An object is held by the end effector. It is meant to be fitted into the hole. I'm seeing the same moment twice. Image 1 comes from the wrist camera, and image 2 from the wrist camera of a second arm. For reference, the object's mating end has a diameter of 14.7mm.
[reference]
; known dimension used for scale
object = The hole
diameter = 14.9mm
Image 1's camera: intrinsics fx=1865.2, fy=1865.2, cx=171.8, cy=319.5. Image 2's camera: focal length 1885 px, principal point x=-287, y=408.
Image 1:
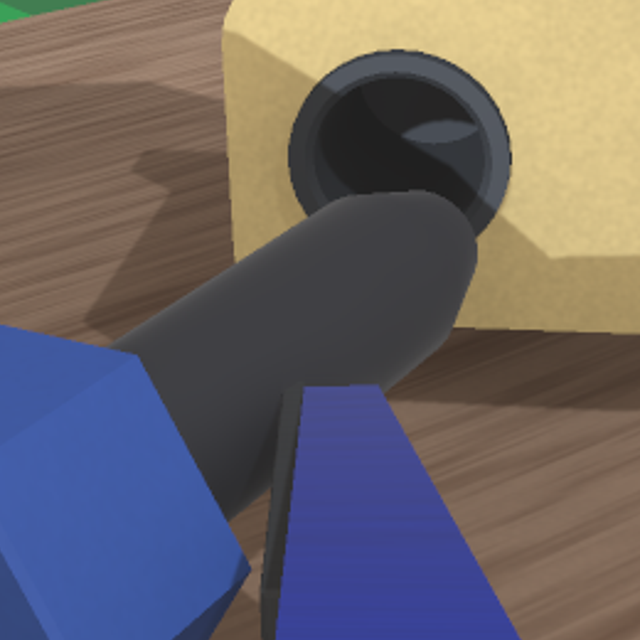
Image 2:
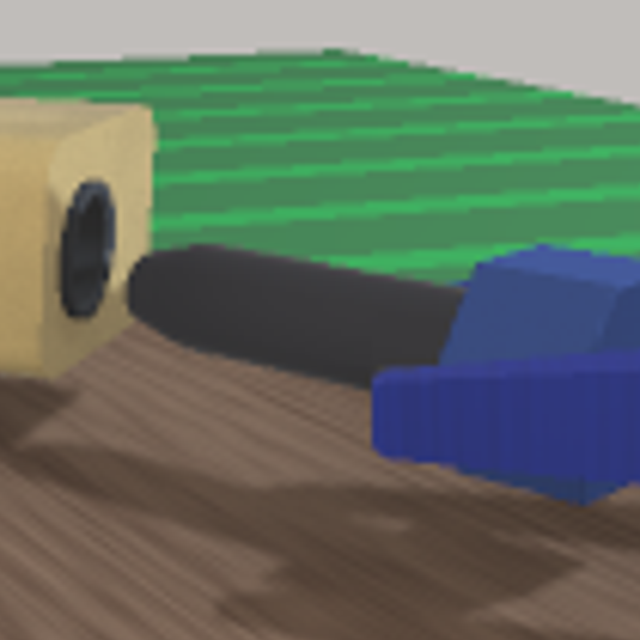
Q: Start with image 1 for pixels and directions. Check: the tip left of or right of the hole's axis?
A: Right
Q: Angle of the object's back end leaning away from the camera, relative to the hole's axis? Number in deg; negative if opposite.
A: 7
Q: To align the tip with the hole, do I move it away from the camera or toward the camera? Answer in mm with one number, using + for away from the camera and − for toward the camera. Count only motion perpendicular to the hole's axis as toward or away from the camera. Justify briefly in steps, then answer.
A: Image 1: tip at x=426, y=244, hole at x=397, y=162
Image 2: tip at x=147, y=285, hole at x=93, y=251
Let g be the gap along the axis, d the offset away from image 1's camera, and s the offset to the right in image 1
s ≈ 4.6 mm
In image 1 it looks 5.5 mm out along the axis: 0.35 g + 0.93 d - 0.04 s = 5.5
In image 2 it looks 7.8 mm out along the axis: 0.95 g - 0.03 d + 0.31 s = 7.8
Solving: g = 6.8 mm, d = 3.5 mm
Answer: -3.5
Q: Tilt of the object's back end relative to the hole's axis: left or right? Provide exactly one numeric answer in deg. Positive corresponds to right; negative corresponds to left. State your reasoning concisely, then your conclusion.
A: Tip at x=426, y=244
50 mm back along its center line: x=67, y=506
If it were straight, that would be at x=329, y=552
The difference has a component of 266.5 px left
At about 16.11 px/mm, that's 266.5 / 16.11 = 16.5 mm
Its back end leans asin(16.5 / 50) = 19° that way, so its tip points right
Answer: -19
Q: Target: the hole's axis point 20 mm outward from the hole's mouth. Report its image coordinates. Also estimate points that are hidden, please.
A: x=363, y=248
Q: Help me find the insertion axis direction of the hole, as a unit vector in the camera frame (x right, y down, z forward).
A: [0.24, -0.41, 0.88]
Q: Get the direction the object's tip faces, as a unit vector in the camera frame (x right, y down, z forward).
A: [0.56, -0.36, 0.74]
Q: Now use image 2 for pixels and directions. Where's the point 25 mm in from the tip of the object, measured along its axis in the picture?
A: x=306, y=318
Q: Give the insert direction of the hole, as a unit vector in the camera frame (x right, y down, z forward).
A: [-0.87, -0.13, 0.48]
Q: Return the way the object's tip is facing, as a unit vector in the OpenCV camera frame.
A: [-0.64, -0.21, 0.74]
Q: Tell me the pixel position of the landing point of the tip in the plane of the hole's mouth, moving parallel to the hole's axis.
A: x=99, y=280
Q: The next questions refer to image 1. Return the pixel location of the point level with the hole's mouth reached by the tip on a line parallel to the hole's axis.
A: x=435, y=215
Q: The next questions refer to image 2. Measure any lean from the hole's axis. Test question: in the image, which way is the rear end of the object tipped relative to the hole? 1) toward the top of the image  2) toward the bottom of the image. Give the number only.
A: 2
